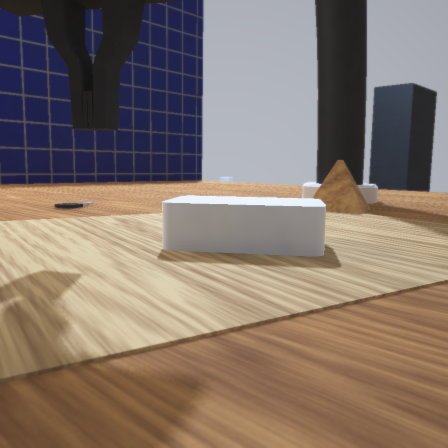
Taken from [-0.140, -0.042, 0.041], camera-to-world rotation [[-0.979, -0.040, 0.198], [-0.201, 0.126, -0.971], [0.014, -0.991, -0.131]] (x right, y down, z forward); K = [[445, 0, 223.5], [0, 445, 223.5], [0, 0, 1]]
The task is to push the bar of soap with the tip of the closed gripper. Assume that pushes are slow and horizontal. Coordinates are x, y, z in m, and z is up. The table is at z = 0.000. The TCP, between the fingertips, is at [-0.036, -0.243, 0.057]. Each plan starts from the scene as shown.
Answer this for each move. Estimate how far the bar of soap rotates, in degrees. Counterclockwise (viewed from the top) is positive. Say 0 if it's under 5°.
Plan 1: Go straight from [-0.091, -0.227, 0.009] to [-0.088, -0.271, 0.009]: -31
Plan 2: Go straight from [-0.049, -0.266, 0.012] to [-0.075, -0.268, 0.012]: 0
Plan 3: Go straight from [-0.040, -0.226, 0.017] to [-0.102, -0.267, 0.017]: 0
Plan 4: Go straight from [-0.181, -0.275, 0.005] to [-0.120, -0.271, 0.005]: 0
